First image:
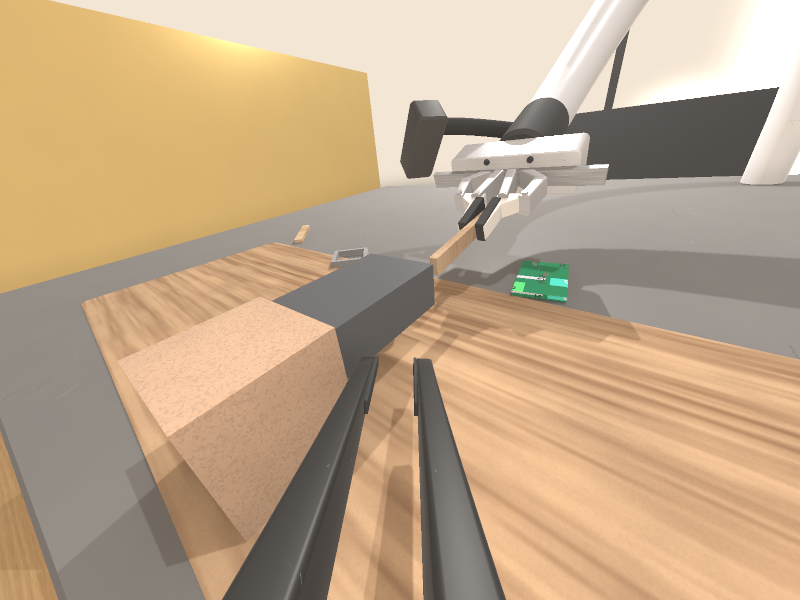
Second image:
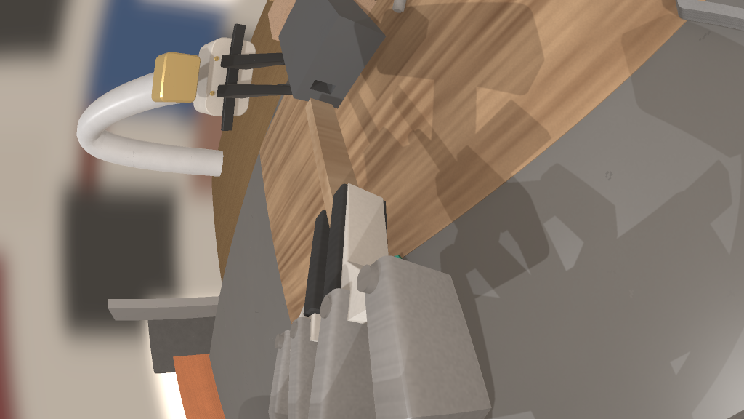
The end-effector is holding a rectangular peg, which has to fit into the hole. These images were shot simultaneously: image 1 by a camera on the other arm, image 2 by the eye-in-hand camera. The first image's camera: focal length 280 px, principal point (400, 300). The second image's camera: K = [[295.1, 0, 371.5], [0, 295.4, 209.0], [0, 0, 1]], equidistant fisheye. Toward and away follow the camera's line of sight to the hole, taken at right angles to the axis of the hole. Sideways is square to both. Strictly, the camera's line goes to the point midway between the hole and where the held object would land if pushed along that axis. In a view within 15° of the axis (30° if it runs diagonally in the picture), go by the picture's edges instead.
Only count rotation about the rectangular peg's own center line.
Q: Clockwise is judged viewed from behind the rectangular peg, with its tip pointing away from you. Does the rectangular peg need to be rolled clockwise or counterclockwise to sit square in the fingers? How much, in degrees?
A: 0°
